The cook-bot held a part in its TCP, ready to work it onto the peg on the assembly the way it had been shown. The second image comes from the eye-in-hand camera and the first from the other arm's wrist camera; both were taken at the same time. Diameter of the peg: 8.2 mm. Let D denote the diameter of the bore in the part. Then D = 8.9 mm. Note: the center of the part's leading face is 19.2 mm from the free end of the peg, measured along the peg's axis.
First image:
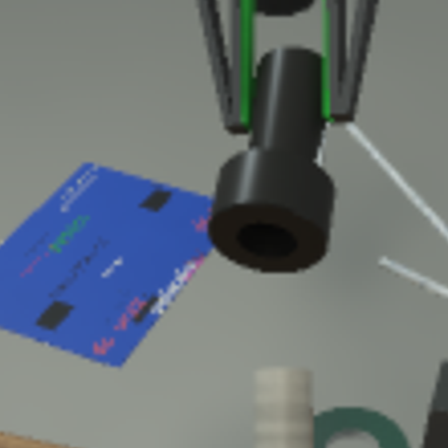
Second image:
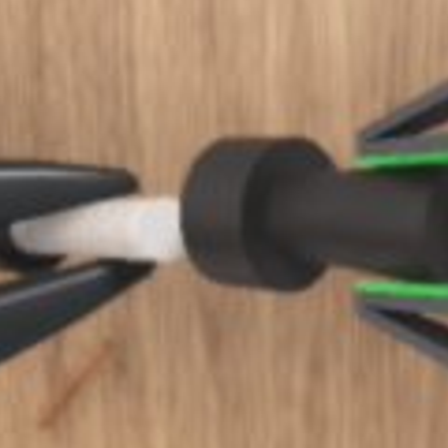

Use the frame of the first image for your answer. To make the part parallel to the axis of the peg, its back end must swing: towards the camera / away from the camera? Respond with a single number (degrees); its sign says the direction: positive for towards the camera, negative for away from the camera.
19
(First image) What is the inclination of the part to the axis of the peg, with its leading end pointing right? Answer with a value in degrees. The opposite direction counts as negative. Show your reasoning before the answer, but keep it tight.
Leading end at [267, 241]
30 mm back along its center line: [295, 85]
If it were straight, that would be at [266, 45]
The difference has a component of 28.8 px right
At about 6.48 px/mm, that's 28.8 / 6.48 = 4.4 mm
Its back end leans asin(4.4 / 30) = 8° that way, so its leading end points left
Answer: -8
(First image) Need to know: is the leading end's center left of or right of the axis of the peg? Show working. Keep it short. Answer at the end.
Leading end at [267, 241], peg at [283, 371]
Gap along the axis ≈ 19.2 mm
Pushed straight on, it lands at [267, 372]
Its miss has a component of 16.0 px left
Scale that way ≈ 7.04 px/mm
Offset = 16.0 / 7.04 = 2.3 mm
Answer: left
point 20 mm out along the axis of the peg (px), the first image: [282, 234]
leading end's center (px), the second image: [231, 210]
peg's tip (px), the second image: [167, 229]
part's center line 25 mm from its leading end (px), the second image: [407, 222]
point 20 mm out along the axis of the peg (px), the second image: [235, 230]
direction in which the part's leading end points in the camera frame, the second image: [-0.62, -0.06, 0.78]
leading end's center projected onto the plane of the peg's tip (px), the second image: [165, 212]
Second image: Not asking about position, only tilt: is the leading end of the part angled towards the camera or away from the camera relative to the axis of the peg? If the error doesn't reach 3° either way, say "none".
towards
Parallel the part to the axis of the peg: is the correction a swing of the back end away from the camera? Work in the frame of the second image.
no
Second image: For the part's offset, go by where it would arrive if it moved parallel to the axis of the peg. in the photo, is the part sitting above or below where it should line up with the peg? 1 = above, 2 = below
1
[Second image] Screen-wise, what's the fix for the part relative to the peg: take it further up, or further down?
Take it further down on the screen.
